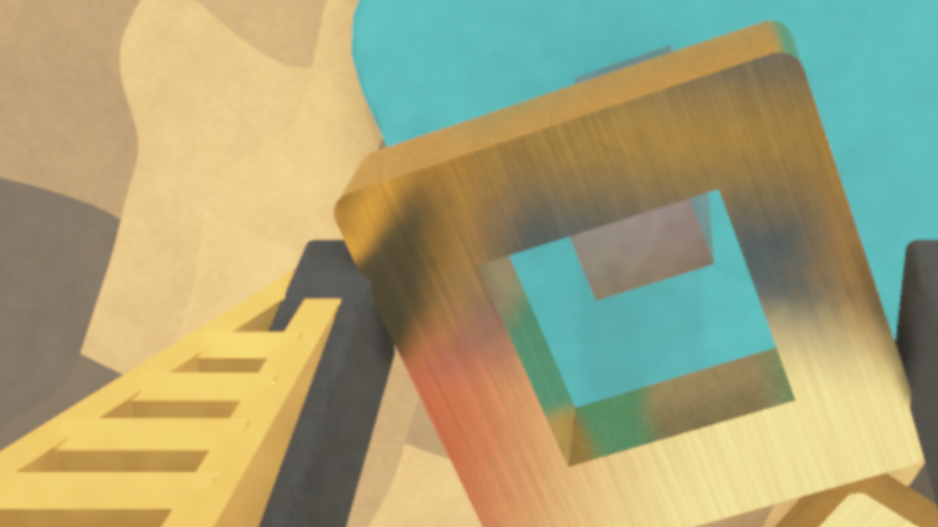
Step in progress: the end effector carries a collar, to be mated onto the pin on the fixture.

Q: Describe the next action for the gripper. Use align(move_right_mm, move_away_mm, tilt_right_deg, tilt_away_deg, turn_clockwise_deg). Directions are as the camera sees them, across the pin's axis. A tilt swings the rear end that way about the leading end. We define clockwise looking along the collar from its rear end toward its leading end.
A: align(-0.8, -2.0, 0, 0, 0)
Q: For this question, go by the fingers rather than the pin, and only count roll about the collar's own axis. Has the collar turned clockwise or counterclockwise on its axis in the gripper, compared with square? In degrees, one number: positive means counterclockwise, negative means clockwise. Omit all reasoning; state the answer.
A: 20
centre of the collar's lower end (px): (642,282)
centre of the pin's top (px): (633,229)
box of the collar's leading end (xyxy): [352, 12, 913, 513]
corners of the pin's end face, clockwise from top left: (551,193), (672,153), (714,264), (596,301)
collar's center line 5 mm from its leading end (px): (640,317)
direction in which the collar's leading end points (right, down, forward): [0.02, -0.33, 0.94]
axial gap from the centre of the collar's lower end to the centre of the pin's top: 4.4 mm
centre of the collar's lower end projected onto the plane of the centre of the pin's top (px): (643,253)
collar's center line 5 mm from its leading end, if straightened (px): (640,317)
